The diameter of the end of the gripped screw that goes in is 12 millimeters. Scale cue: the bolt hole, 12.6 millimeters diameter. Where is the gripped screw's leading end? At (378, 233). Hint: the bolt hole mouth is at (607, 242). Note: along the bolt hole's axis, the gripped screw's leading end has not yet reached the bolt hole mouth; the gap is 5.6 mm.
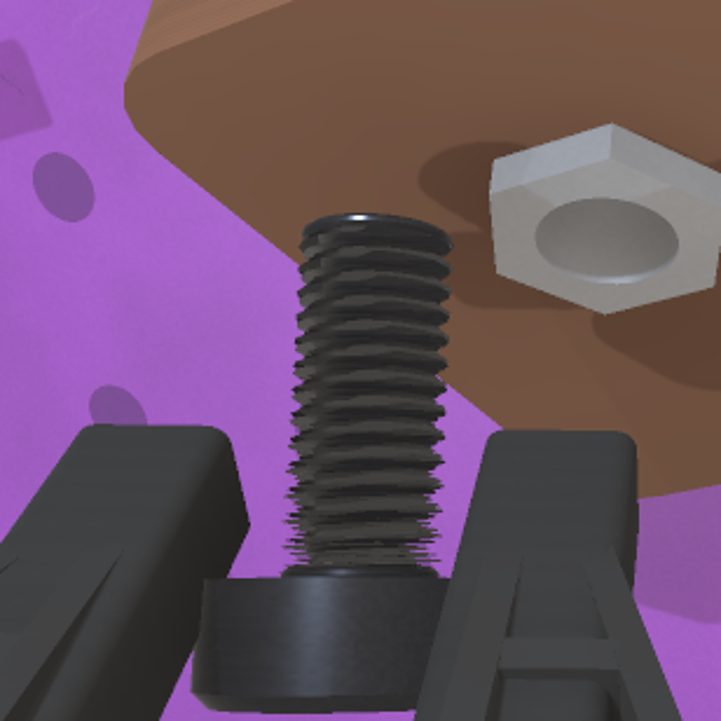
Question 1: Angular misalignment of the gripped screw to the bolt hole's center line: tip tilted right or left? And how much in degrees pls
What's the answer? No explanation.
left, 5°
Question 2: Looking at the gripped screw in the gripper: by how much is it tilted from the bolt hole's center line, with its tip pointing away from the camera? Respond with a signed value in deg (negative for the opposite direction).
-20
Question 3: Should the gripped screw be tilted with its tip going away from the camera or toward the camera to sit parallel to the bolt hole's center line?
away
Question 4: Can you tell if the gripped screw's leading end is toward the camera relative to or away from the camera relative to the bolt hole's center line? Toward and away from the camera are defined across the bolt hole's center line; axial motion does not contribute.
toward
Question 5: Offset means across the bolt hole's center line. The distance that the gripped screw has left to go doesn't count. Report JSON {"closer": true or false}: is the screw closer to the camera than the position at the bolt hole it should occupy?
{"closer": true}
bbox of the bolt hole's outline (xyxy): [535, 198, 678, 283]
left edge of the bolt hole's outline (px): (535, 233)
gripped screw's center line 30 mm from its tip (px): (359, 617)
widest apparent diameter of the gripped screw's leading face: 149 px
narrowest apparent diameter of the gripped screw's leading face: 40 px
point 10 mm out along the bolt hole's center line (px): (600, 339)
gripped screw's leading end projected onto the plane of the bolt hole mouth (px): (388, 178)
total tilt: 20°
